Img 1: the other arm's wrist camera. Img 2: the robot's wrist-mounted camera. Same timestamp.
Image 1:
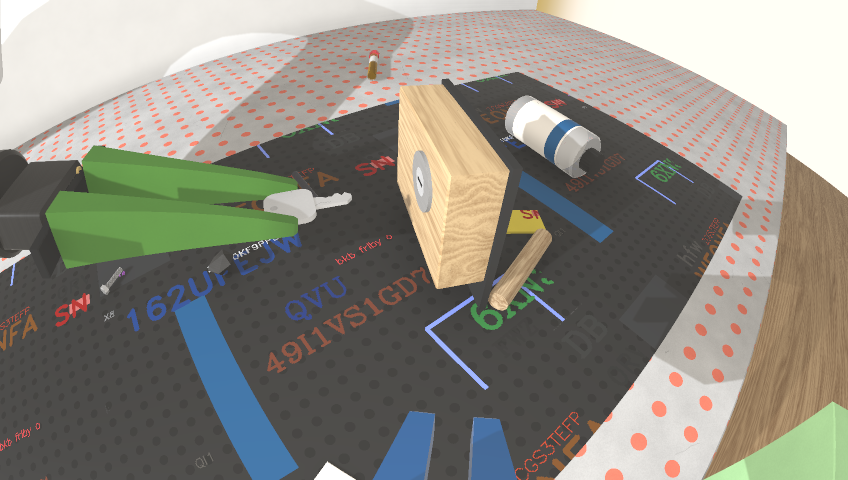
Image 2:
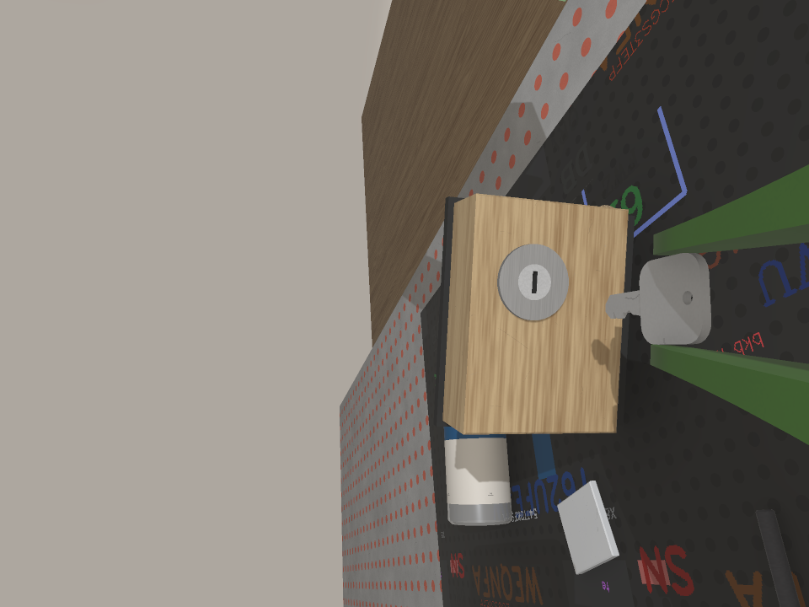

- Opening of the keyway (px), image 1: (419, 181)
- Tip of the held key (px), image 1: (351, 196)
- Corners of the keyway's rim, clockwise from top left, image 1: (417, 175), (422, 185), (422, 188), (417, 178)
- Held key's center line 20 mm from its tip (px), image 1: (314, 203)
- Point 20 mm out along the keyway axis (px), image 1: (381, 186)
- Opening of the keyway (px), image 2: (534, 282)
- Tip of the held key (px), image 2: (607, 308)
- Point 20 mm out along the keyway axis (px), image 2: (560, 281)
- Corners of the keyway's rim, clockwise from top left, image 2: (532, 271), (537, 271), (536, 293), (531, 293)
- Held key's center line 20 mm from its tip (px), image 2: (644, 303)
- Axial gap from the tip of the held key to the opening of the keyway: 34.5 mm
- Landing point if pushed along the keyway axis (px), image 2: (558, 306)
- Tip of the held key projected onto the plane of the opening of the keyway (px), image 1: (414, 189)
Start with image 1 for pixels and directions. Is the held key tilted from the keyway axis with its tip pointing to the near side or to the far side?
Far side
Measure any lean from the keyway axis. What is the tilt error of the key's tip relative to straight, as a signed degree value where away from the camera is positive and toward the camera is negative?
+5°
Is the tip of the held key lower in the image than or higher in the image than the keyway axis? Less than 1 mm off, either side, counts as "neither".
Lower
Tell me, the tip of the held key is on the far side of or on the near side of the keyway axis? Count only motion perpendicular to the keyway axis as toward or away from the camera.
Far side
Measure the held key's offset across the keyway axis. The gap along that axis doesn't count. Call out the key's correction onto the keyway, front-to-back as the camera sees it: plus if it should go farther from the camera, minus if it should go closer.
-14.2 mm
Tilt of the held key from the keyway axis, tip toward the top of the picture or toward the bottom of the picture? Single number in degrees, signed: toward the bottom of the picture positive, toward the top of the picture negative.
-2
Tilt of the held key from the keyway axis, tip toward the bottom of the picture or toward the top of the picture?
Up
